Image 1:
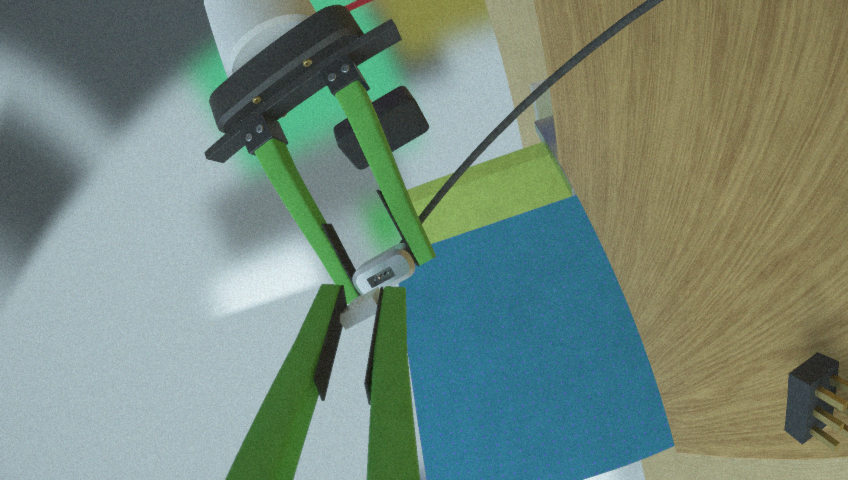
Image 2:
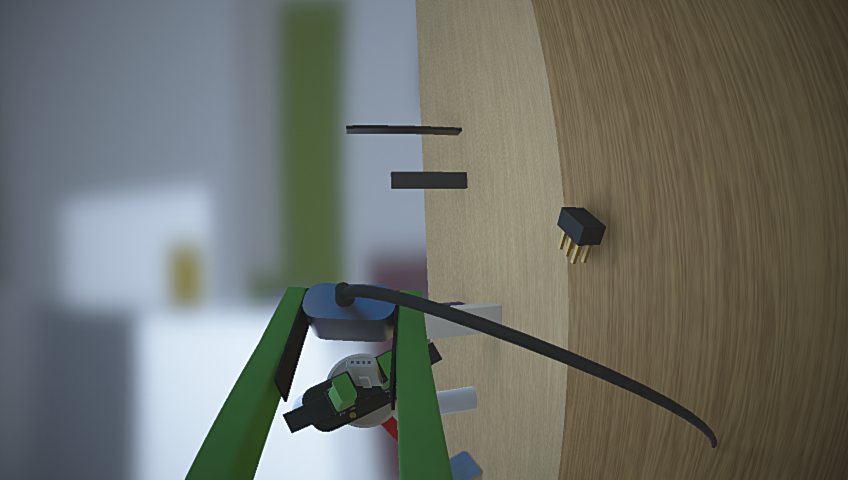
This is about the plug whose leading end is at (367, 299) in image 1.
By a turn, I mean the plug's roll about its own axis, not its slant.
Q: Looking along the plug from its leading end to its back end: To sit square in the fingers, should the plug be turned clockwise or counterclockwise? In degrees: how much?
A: counterclockwise, 31°
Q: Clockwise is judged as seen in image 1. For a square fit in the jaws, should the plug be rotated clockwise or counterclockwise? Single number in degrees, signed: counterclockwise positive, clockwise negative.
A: -31
